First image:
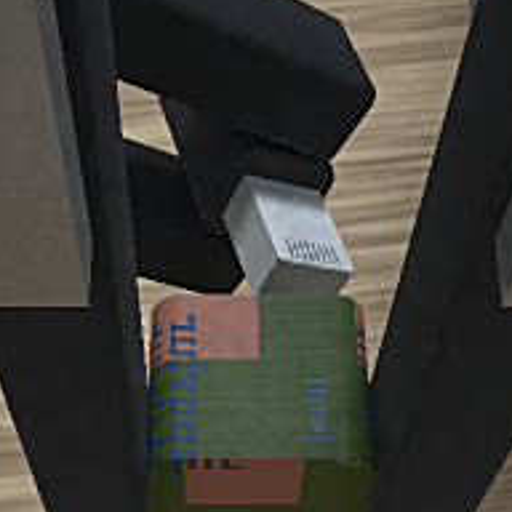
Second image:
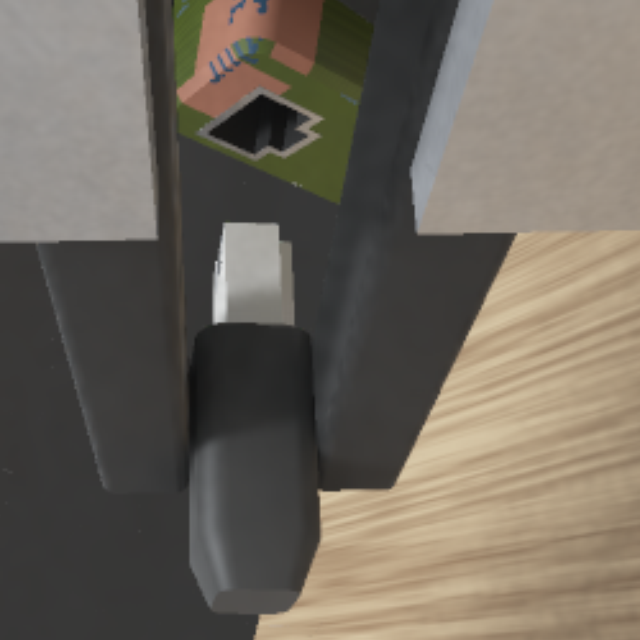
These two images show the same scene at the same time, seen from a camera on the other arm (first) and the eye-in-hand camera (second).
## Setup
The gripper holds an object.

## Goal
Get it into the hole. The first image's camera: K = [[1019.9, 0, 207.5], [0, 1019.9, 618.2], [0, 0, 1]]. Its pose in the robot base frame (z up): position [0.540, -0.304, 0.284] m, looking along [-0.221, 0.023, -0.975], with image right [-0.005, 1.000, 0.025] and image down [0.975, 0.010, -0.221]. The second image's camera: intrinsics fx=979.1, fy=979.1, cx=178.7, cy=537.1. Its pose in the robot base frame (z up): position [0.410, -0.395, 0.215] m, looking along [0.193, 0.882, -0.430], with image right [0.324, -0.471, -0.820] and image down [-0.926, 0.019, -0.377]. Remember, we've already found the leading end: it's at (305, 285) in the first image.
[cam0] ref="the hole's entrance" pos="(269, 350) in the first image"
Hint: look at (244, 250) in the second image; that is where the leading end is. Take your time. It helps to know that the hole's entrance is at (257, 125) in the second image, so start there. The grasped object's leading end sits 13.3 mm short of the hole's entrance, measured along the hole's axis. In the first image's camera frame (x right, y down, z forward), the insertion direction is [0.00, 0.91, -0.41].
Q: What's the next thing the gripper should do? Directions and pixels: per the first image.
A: Swing the object's tail end 15° to the right, pivoting on its leading end. Twist it 26° clockwise, as seen from its tail end. Shift the object 5 mm to the left and 4 mm toward the viewer. Then slide it straight in.
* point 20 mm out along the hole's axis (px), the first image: (265, 222)
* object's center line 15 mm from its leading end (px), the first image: (270, 202)
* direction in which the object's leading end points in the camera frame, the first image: [0.27, 0.87, -0.42]
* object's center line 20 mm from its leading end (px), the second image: (248, 391)
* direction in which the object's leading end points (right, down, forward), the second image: [0.00, -0.95, 0.32]
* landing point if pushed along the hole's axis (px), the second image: (259, 151)
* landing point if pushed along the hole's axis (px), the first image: (309, 371)
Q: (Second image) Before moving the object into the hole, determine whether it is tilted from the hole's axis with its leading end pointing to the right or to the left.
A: left
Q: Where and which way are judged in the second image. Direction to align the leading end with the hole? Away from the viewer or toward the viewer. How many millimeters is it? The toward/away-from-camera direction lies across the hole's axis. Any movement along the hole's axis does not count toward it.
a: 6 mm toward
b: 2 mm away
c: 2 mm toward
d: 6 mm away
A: a
